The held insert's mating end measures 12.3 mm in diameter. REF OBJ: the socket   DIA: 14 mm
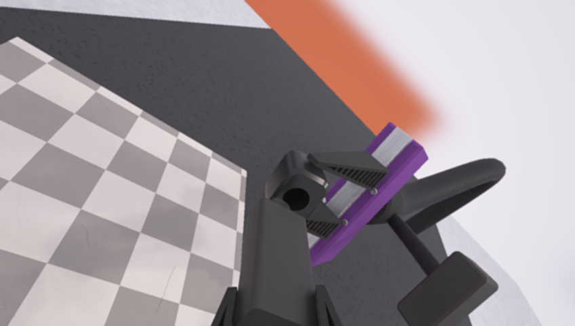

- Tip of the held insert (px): (276, 202)
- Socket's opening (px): (296, 199)
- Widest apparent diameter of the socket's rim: 28 px
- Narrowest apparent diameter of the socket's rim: 23 px
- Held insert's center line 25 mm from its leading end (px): (276, 238)
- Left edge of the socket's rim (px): (282, 201)
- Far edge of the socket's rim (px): (297, 210)
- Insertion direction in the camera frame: [-0.07, -0.45, 0.89]
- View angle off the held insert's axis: 35.8 deg
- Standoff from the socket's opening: 6.9 mm
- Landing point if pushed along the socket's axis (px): (276, 194)
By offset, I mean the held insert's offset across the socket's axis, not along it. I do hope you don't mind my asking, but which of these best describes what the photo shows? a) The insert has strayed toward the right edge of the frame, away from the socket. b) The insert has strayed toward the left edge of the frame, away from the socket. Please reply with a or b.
b
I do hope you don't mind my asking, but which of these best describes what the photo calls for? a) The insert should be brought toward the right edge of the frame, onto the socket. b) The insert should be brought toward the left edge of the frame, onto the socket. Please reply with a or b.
a
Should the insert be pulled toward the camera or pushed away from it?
pushed
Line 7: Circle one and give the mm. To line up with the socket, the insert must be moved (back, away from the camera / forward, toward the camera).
Back, away from the camera, 4.2 mm
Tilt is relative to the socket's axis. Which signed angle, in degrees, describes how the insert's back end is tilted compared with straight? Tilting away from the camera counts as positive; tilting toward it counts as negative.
+1.6°
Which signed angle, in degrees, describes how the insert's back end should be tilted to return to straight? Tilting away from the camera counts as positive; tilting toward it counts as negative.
-1.6°
